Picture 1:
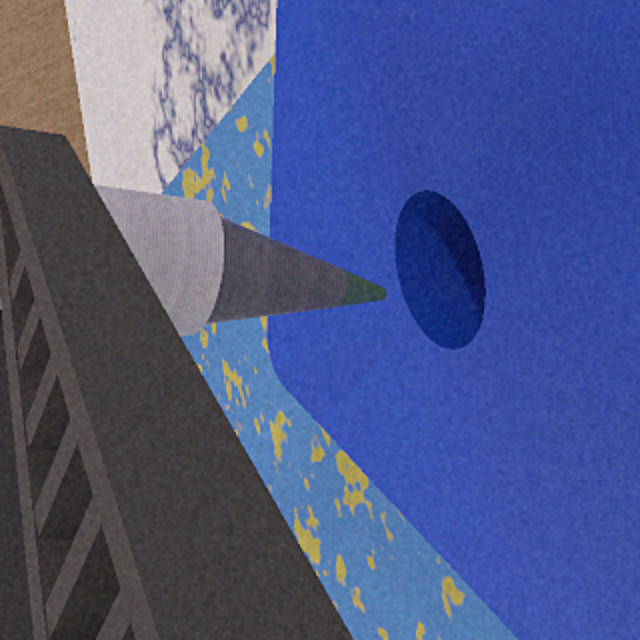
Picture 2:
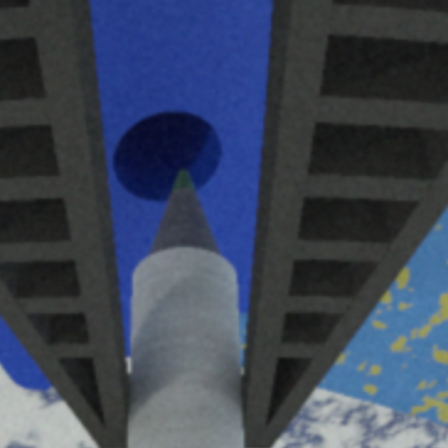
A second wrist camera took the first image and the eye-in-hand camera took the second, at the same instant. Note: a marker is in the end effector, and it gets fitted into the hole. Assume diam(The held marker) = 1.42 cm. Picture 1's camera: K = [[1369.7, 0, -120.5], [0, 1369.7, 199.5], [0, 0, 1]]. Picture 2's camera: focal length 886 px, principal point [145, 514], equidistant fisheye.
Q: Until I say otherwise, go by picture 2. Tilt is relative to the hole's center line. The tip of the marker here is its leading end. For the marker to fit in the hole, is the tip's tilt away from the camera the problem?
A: No

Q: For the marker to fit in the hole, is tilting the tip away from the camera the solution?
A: Yes

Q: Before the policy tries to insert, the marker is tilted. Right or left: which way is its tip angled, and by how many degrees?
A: Right, 15 degrees

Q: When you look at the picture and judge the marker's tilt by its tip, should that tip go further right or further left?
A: The tip should go further left.

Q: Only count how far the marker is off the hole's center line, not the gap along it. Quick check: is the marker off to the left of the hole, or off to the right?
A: It's off to the right.

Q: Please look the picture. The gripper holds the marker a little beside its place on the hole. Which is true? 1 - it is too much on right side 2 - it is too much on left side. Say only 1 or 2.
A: 1

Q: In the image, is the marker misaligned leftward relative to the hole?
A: No

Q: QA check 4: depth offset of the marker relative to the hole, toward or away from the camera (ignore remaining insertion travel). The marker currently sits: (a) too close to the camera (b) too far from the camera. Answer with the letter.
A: a

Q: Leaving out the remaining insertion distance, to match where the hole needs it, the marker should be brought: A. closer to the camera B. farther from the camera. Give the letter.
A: B

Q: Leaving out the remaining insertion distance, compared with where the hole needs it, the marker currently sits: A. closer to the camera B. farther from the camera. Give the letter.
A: A
